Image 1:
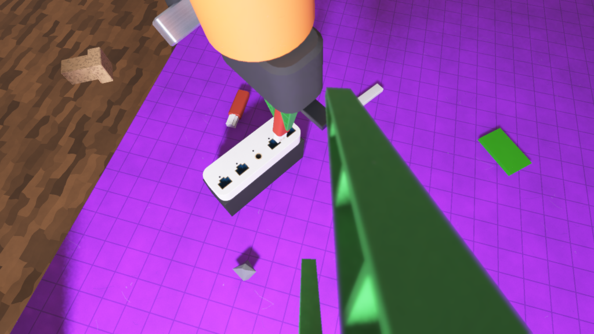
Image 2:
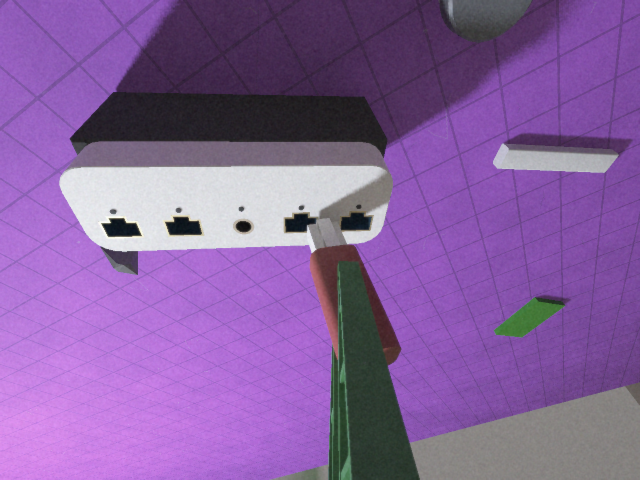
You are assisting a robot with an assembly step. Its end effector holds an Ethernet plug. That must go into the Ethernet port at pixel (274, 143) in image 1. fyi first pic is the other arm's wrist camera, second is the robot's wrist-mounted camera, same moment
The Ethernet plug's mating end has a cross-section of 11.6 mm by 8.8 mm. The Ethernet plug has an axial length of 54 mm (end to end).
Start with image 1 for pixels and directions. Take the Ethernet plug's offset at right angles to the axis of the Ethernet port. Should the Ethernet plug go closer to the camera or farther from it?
Closer
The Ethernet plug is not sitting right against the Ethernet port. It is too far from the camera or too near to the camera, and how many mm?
Too far from the camera, by 4.7 mm.
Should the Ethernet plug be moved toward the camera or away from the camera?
toward the camera
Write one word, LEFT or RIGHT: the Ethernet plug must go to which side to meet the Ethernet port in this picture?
LEFT
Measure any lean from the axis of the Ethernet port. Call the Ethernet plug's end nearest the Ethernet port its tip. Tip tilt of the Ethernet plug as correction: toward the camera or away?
As correction, the tip should be tilted 4.3° away from the camera.
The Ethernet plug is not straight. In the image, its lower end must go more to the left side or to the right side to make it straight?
right
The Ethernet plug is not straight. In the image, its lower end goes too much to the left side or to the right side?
left
